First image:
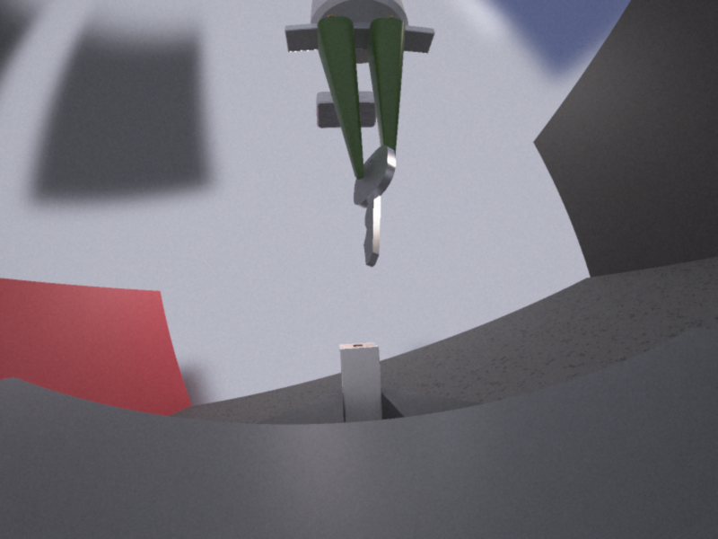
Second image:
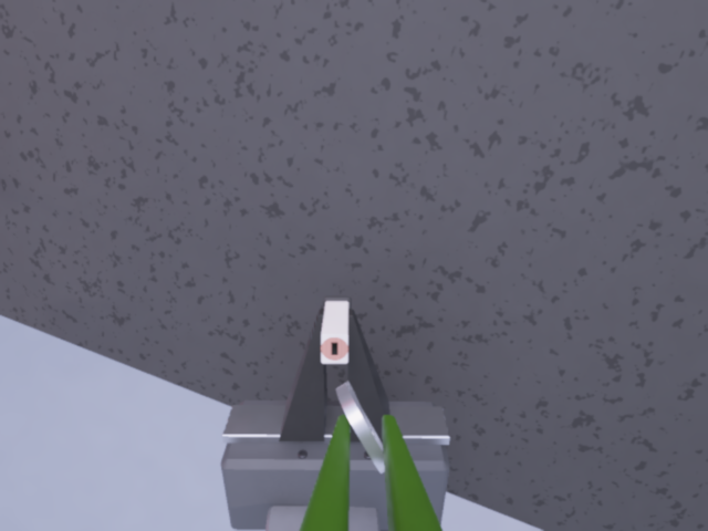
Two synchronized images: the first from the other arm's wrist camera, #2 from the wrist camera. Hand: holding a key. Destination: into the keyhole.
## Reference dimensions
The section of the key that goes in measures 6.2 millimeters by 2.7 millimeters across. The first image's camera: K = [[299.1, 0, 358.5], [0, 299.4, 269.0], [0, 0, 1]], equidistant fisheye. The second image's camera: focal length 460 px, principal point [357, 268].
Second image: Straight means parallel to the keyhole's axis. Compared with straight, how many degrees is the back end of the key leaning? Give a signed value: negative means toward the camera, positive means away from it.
-20.8°

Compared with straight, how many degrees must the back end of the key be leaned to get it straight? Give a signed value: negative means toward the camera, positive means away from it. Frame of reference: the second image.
+20.8°

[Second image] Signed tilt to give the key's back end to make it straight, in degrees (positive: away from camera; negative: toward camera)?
+20.8°

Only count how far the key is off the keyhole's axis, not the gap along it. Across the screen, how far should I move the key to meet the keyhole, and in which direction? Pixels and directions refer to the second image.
5.8 mm to the left

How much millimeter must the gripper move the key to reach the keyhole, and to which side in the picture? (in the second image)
5.8 mm to the left

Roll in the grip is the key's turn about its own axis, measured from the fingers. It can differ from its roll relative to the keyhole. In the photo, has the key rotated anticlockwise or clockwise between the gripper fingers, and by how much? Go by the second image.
It has rotated 30.2° anticlockwise between the fingers.

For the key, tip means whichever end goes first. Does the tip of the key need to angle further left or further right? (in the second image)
Further right

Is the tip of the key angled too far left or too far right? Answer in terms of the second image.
Too far left

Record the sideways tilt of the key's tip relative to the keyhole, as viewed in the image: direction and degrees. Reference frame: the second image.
Left, 6.6°

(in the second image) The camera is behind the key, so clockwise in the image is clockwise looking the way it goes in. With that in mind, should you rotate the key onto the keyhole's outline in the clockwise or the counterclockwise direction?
Rotate it in the clockwise direction.

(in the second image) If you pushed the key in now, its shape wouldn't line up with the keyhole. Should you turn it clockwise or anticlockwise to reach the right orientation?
Turn it clockwise.

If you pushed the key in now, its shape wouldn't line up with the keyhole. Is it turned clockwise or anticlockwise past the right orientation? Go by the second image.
It's turned anticlockwise past it.
